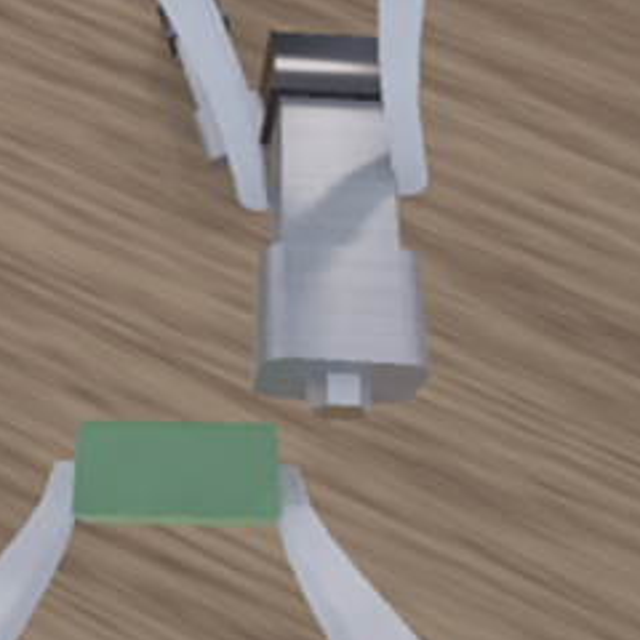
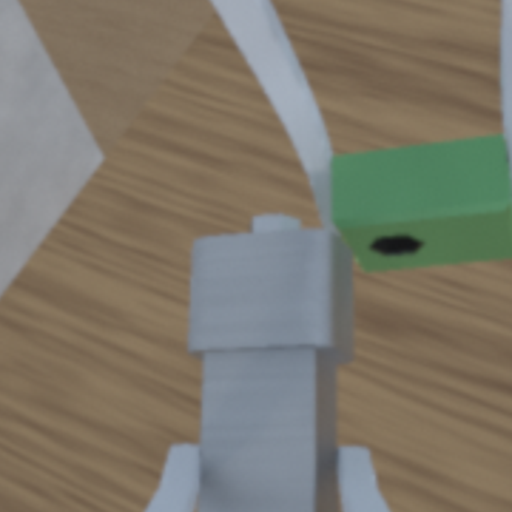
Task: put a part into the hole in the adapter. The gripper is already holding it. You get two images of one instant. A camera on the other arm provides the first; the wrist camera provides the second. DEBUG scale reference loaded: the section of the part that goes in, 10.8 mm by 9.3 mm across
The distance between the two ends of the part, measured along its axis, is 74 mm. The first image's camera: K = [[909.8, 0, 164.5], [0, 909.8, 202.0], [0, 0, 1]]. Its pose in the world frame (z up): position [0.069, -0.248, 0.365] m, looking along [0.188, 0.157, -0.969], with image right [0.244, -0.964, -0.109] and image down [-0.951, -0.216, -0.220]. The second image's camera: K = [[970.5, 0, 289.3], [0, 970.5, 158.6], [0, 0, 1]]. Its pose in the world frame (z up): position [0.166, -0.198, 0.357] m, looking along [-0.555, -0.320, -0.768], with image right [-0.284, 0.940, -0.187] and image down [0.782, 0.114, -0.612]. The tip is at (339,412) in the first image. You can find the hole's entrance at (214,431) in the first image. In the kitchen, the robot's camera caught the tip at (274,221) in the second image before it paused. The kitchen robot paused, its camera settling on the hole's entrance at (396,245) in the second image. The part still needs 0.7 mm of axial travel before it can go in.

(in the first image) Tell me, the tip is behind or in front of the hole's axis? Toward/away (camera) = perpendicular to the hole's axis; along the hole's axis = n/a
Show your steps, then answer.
The first image: tip at (339,412), hole at (214,431)
The second image: tip at (274,221), hole at (396,245)
Let g be the gap along the axis, d the offset away from the first image's camera, and s the offset to the right in the first image
s ≈ 22.2 mm
In the first image it looks 3.4 mm out along the axis: 0.99 g - 0.14 d + 0.01 s = 3.4
In the second image it looks -5.4 mm out along the axis: 0.92 g + 0.4 d + 0.03 s = -5.4
Solving: g = 0.8 mm, d = -17.0 mm
Final answer: In front
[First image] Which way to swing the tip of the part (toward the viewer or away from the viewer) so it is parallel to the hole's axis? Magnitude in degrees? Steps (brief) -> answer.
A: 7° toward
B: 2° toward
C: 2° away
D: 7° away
Tip at (339,412)
50 mm back along its center line: (329,162)
If it were straight, that would be at (325,146)
The difference has a component of 14.0 px away from the viewer
At about 2.24 px/mm, that's 14.0 / 2.24 = 6.2 mm
Its back end leans asin(6.2 / 50) = 7° that way, so its tip points toward the viewer
Final answer: D
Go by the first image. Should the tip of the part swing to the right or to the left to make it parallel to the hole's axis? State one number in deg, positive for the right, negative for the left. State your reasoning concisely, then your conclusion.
Tip at (339,412)
50 mm back along its center line: (329,162)
If it were straight, that would be at (325,146)
The difference has a component of 5.9 px to the right
At about 5.25 px/mm, that's 5.9 / 5.25 = 1.1 mm
Its back end leans asin(1.1 / 50) = 1° that way, so its tip points to the left
Final answer: 1
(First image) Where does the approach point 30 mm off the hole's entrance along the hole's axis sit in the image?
(214,279)
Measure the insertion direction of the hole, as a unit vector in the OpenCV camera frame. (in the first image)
[-0.02, 0.92, -0.38]
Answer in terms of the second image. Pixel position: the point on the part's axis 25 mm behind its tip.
(272,350)
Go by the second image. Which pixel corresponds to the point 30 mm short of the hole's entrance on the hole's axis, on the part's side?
(402,389)
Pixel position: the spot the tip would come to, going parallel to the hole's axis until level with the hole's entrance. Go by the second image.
(274,218)
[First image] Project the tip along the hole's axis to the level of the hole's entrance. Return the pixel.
(339,417)
